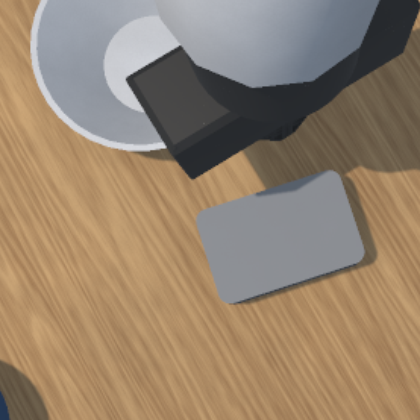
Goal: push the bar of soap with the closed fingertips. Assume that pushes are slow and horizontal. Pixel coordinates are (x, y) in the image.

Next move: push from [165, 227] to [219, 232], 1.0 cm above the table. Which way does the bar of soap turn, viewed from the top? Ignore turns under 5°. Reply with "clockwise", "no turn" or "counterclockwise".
no turn
